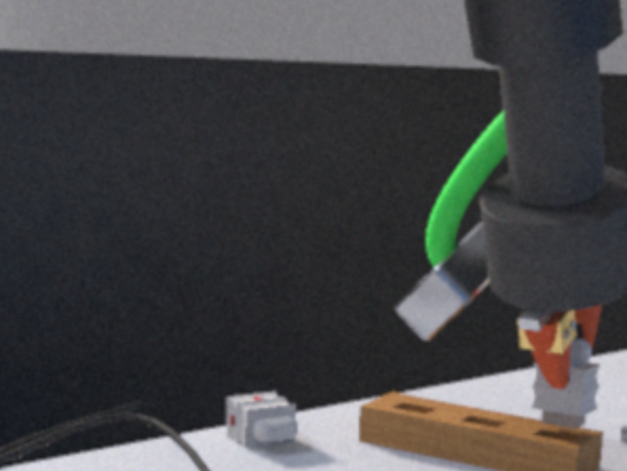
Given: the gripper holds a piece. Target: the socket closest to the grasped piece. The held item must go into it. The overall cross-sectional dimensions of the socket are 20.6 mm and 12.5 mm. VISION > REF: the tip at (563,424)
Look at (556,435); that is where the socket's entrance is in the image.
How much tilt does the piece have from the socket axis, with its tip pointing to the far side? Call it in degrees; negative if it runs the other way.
-3

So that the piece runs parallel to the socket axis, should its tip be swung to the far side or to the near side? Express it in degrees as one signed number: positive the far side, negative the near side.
+3

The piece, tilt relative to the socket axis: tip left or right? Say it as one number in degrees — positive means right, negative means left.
0

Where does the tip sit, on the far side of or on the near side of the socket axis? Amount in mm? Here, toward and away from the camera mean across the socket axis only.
Unclear from this view: probably between 4.0 mm to the far side and 19.0 mm to the far side. A closer look or another angle would help.
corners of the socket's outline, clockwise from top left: (531,434), (541,428), (580,436), (570,442)
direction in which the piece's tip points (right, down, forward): [-0.05, 0.98, 0.18]
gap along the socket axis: 3.9 mm
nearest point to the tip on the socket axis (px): (556,427)
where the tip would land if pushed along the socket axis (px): (562,431)
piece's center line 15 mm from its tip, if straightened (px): (565,395)
